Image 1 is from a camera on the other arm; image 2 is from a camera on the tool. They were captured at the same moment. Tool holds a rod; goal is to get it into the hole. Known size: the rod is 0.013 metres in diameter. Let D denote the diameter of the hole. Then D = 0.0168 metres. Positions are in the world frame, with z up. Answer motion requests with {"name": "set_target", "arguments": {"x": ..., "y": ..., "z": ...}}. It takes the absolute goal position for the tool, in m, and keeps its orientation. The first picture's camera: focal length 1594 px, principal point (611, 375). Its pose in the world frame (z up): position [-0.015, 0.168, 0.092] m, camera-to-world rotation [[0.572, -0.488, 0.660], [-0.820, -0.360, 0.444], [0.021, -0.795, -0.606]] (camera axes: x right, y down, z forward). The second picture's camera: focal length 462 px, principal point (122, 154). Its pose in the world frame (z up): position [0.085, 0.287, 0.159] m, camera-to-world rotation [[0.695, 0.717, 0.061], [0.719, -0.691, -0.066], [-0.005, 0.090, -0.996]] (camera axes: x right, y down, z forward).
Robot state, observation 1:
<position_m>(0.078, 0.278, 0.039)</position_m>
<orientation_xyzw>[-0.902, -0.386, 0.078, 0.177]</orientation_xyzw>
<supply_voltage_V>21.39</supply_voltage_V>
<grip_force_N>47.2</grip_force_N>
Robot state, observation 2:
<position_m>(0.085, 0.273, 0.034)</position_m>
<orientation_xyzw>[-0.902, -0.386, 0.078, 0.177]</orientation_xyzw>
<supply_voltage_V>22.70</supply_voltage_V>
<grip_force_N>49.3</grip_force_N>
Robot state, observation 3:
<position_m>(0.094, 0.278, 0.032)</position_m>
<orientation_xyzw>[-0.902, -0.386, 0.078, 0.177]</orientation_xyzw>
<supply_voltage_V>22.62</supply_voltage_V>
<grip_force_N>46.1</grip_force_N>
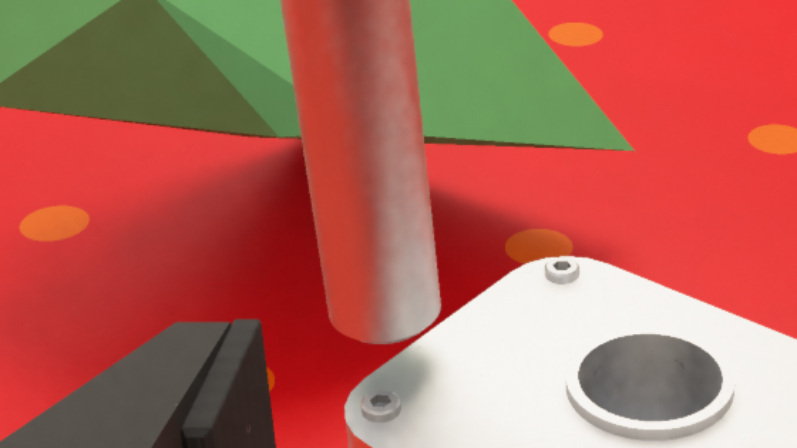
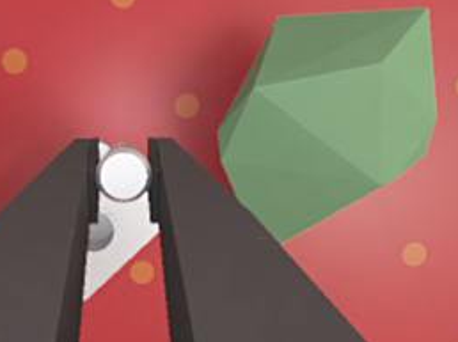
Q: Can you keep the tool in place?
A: {"name": "set_target", "arguments": {"x": 0.094, "y": 0.278, "z": 0.032}}
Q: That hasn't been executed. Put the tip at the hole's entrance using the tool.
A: {"name": "set_target", "arguments": {"x": 0.107, "y": 0.249, "z": 0.029}}
